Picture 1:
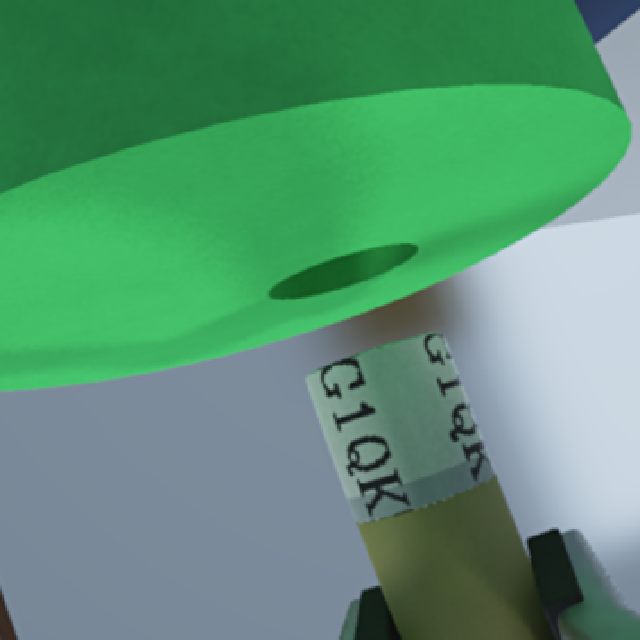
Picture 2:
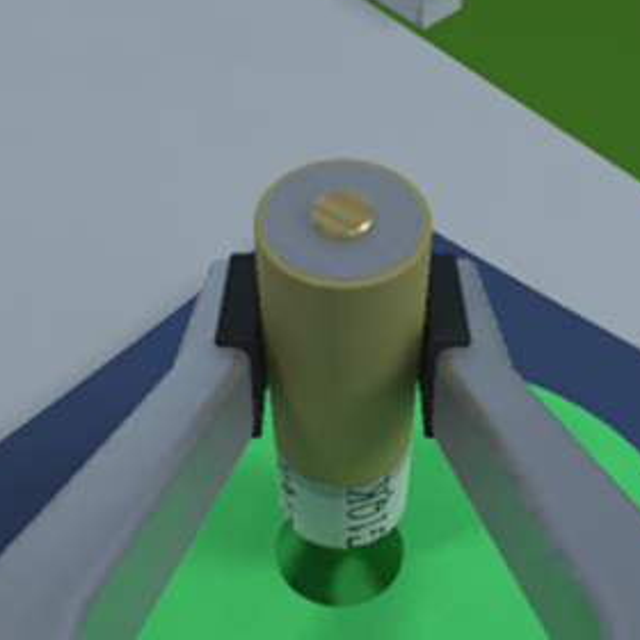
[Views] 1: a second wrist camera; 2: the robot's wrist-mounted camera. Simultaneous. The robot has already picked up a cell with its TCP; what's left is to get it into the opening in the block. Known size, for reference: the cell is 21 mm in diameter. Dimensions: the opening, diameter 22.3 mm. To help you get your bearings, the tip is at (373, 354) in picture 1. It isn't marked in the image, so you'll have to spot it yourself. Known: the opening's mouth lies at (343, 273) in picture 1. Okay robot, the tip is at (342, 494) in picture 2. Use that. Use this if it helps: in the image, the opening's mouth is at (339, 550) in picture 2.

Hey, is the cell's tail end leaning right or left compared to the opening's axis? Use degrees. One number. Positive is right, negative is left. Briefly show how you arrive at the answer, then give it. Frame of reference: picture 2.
Tip at (342, 494)
50 mm back along its center line: (342, 320)
If it were straight, that would be at (342, 320)
The difference has a component of 0.0 px right
At about 7.66 px/mm, that's 0.0 / 7.66 = 0.0 mm
Its tail end leans asin(0.0 / 50) = 0° that way
Answer: 0
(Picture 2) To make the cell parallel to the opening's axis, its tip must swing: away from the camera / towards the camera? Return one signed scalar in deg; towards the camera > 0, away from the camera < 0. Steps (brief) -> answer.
If it were straight, the cell would be seen about 28° from end-on
It's seen about 28° from end-on
Its tail end leans 28 - 28 = 0°
Answer: 0
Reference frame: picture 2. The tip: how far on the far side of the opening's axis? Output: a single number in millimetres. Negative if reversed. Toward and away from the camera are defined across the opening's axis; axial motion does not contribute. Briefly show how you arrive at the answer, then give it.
Picture 2: tip at (342, 494), opening at (339, 550)
Picture 1: tip at (373, 354), opening at (343, 273)
Let g be the gap along the axis, d the offset away from picture 2's camera, and s the offset to the right in picture 2
s ≈ 0.6 mm
In picture 2 it looks 9.8 mm out along the axis: 0.41 g + 0.91 d = 9.8
In picture 1 it looks 12.6 mm out along the axis: 0.98 g + 0.2 d + 0.03 s = 12.6
Solving: g = 11.7 mm, d = 5.5 mm
Answer: 5.5
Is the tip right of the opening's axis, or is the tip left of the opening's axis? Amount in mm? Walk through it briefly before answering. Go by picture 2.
Tip at (342, 494), opening at (339, 550)
Gap along the axis ≈ 11.8 mm
Pushed straight in, it lands at (342, 523)
Its miss has a component of 3.5 px right
Scale that way ≈ 5.75 px/mm
Offset = 3.5 / 5.75 = 0.6 mm
Answer: 0.6 mm right
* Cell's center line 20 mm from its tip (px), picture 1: (420, 484)
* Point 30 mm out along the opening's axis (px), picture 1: (415, 475)
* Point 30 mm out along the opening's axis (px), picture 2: (338, 471)
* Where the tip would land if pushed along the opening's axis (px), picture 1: (348, 279)
